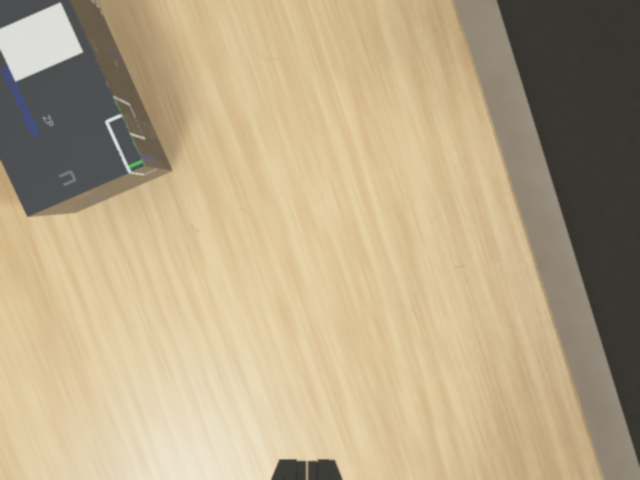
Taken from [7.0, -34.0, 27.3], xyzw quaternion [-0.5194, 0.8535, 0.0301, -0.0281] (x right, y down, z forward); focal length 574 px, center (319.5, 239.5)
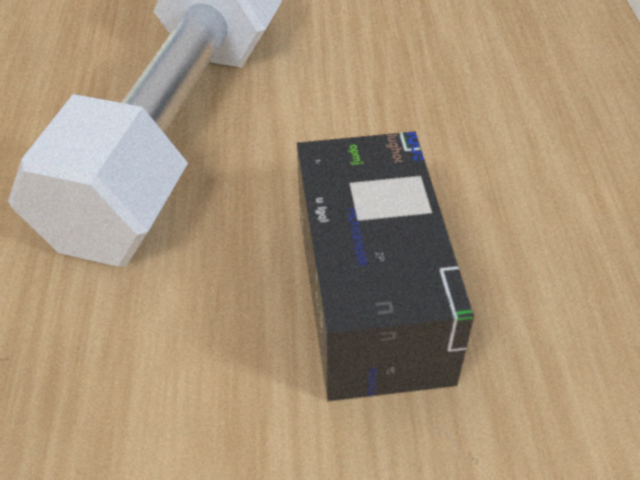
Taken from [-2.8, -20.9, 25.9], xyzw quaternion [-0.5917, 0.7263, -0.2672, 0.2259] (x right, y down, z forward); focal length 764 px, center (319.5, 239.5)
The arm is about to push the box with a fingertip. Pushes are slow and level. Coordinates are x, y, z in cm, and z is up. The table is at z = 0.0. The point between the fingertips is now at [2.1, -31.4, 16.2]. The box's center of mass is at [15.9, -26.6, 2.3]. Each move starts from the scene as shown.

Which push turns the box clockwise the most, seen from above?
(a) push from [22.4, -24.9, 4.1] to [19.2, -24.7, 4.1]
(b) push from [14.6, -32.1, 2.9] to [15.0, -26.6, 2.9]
(b)
